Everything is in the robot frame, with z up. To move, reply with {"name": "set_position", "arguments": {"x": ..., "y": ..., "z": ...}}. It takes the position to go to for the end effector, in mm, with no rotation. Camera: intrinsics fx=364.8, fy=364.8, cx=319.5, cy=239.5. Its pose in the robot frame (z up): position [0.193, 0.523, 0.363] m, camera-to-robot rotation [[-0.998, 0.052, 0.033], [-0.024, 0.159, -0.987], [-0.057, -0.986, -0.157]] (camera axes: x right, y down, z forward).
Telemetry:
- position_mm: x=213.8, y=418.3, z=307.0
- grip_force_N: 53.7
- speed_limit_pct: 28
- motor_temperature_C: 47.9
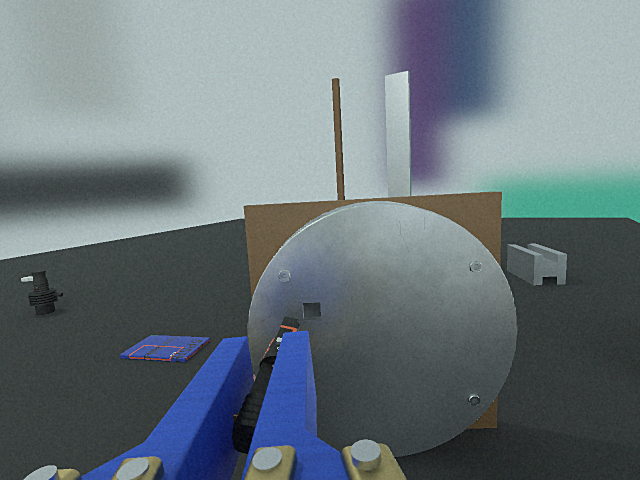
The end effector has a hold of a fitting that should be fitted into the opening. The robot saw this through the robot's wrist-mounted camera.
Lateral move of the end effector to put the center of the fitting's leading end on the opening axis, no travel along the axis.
{"name": "set_position", "arguments": {"x": 206.0, "y": 418.3, "z": 310.5}}
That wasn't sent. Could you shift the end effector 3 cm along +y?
{"name": "set_position", "arguments": {"x": 213.8, "y": 448.3, "z": 307.0}}
